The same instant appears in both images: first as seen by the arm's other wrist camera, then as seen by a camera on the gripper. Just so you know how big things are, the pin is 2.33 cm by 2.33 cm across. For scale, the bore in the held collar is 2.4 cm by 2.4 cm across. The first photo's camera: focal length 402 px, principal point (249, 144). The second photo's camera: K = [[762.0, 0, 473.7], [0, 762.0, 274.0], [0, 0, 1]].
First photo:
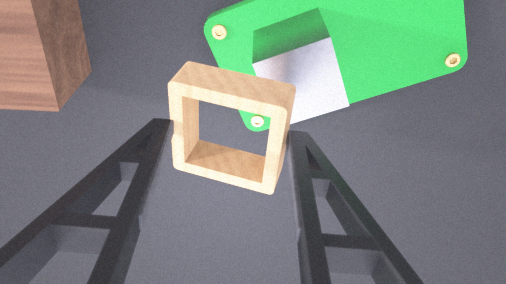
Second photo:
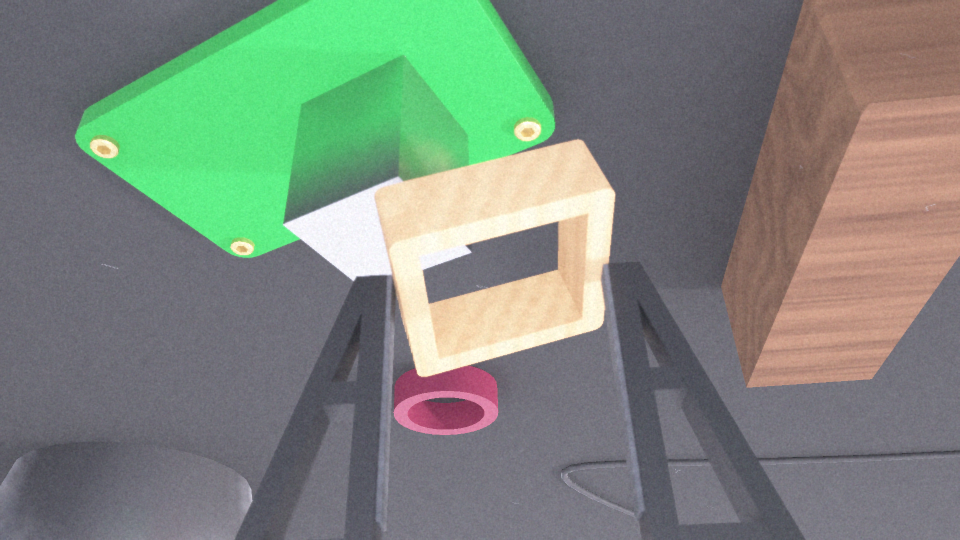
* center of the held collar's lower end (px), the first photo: (236, 118)
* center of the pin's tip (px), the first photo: (302, 85)
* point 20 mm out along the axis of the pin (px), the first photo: (309, 120)
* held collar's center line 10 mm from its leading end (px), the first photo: (225, 138)
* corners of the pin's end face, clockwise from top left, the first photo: (252, 64), (330, 36), (349, 106), (277, 127)
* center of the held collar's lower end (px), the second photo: (486, 238)
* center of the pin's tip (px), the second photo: (379, 238)
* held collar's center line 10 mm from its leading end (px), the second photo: (505, 284)
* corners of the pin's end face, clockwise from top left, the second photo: (282, 224), (398, 176), (471, 252), (364, 289)
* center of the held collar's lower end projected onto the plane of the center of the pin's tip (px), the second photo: (485, 200)
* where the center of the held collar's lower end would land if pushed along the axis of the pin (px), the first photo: (238, 105)
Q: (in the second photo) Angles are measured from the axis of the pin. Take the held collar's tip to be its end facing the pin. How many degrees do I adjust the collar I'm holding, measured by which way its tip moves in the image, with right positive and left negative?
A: 14°
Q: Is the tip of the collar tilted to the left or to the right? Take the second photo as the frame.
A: The tip is tilted to the left.
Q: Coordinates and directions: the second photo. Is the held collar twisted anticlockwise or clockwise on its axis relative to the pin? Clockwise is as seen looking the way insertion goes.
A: clockwise
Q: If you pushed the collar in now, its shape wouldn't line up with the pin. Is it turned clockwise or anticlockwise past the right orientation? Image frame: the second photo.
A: It's turned clockwise past it.
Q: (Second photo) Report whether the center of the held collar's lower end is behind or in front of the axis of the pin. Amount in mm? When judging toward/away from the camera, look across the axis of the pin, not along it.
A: in front, 11 mm
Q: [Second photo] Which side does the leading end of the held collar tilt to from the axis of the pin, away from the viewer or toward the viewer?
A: away
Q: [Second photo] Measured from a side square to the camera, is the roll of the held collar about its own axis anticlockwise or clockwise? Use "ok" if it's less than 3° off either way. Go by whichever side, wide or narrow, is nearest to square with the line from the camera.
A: clockwise
